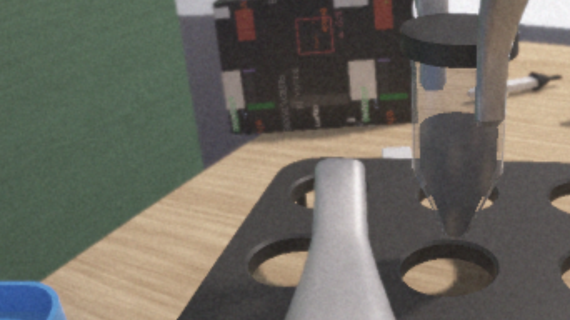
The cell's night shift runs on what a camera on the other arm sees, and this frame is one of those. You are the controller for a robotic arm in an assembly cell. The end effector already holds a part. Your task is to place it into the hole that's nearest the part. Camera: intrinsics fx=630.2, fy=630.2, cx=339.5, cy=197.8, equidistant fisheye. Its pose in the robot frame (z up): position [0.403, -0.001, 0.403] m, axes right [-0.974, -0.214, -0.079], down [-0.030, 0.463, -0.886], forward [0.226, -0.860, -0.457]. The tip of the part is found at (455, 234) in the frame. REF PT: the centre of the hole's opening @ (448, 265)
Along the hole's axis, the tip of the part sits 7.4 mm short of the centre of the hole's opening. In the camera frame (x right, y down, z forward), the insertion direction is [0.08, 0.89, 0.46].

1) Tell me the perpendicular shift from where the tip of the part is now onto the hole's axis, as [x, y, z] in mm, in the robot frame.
[1.8, 7.3, 0.0]
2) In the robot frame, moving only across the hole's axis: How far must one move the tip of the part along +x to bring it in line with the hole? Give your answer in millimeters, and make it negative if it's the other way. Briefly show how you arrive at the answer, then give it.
Move right ≈ -2.2 mm, along [-1.00, -0.06, 0.00]
Move farther from the camera ≈ -7.2 mm, along [0.06, -1.00, 0.00]
x: -2.2 × -1.0 + -7.2 × 0.06 = 1.8 mm
Answer: 1.8
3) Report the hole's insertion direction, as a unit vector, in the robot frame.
[0.00, 0.00, -1.00]
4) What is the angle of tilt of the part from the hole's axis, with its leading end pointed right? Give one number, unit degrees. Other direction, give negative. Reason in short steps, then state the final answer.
Leading end at (455, 234)
50 mm back along its center line: (459, 87)
If it were straight, that would be at (455, 84)
The difference has a component of 4.1 px right
At about 3.49 px/mm, that's 4.1 / 3.49 = 1.2 mm
Its back end leans asin(1.2 / 50) = 1° that way, so its leading end points left
Answer: -1
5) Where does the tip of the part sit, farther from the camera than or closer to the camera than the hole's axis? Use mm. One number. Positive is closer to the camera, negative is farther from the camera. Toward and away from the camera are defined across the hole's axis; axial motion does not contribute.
-7.2
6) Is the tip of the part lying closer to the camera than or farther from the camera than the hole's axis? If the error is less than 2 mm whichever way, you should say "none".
Farther
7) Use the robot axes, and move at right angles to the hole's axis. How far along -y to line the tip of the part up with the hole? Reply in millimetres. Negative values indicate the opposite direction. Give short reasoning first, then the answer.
Move right ≈ -2.2 mm, along [-1.00, -0.06, 0.00]
Move farther from the camera ≈ -7.2 mm, along [0.06, -1.00, 0.00]
y: -2.2 × -0.06 + -7.2 × -1.0 = 7.3 mm
Answer: -7.3
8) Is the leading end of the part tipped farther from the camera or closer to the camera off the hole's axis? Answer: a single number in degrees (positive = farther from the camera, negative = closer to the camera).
4
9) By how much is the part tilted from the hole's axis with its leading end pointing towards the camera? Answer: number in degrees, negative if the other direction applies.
-4
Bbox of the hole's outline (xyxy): [400, 240, 495, 294]
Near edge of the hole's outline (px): (447, 294)
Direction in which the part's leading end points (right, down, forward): [0.07, 0.86, 0.51]
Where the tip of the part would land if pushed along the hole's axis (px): (455, 253)
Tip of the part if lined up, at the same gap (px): (448, 246)
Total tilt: 4°
